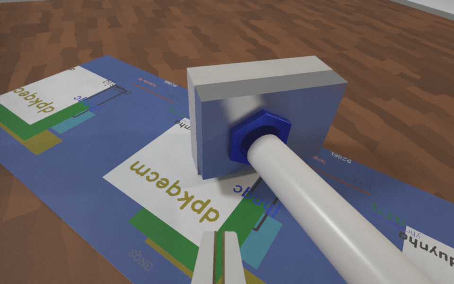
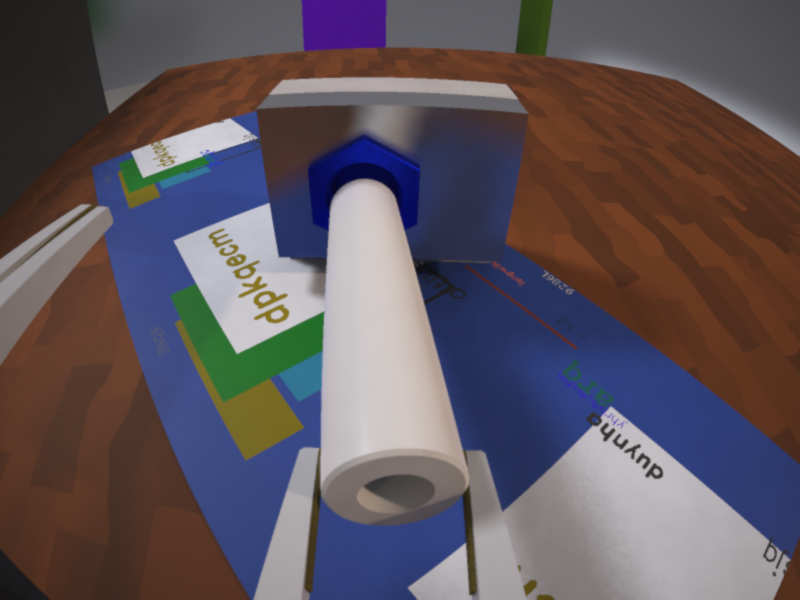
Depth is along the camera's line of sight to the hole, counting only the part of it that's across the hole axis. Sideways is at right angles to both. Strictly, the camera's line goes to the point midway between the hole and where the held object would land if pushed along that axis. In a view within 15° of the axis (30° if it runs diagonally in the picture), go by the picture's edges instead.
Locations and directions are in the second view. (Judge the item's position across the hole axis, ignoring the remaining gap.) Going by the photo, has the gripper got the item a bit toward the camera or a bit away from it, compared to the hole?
A bit away from the camera, 3 mm.
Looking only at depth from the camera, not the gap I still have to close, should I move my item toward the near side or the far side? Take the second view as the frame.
Toward the near side.
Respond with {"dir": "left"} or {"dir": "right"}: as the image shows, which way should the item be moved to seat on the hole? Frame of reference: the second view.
{"dir": "left"}
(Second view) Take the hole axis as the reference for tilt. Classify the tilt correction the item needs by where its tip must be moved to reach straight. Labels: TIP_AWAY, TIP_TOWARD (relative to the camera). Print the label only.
TIP_TOWARD
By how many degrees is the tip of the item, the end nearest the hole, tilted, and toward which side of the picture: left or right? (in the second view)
5° to the left
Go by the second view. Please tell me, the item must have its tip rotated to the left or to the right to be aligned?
To the right.
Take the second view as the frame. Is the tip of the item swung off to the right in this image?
No.
